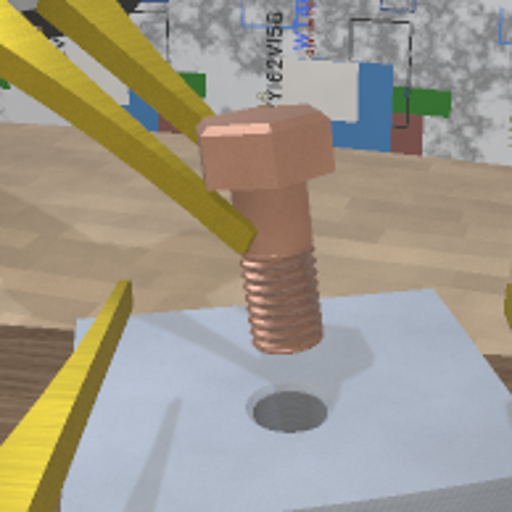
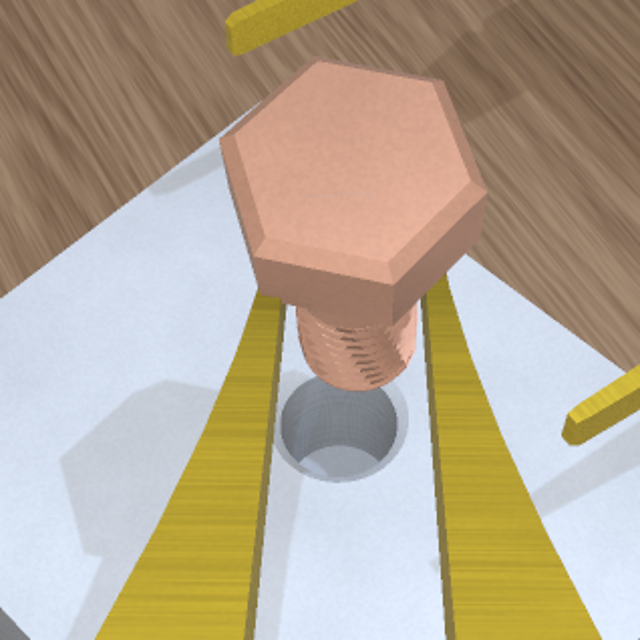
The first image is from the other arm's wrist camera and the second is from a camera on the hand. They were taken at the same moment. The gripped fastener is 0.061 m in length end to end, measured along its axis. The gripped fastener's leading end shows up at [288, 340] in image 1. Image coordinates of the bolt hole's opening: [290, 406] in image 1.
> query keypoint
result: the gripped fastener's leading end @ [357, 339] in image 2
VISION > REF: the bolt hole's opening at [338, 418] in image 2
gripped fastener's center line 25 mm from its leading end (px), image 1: [276, 252]
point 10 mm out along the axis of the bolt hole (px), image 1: [289, 377]
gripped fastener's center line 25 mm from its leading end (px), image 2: [355, 275]
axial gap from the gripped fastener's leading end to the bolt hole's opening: 24.3 mm
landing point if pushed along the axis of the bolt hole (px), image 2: [356, 408]
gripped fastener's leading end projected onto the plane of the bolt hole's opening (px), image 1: [289, 413]
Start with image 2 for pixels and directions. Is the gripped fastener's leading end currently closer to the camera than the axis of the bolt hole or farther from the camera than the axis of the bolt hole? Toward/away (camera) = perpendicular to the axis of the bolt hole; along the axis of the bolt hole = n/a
farther
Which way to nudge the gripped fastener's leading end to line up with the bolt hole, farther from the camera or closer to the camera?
closer
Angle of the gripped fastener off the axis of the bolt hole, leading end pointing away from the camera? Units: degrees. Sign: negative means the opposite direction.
9
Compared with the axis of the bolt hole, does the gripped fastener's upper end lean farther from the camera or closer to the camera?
closer
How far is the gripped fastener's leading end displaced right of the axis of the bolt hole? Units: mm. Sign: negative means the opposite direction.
3.2
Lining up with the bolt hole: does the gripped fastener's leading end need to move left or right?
left
